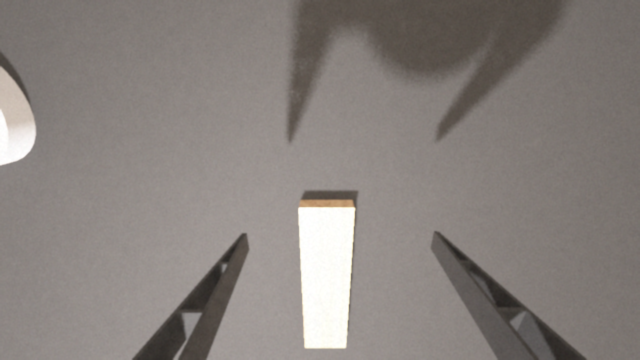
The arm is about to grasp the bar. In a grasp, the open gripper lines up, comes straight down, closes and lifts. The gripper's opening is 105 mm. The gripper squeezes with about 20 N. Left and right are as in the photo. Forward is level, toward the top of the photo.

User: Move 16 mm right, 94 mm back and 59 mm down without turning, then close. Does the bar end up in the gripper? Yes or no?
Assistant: Yes

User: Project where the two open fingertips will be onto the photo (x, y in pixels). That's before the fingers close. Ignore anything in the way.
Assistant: (294, 281) and (403, 280)

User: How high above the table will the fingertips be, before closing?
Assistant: 7 mm
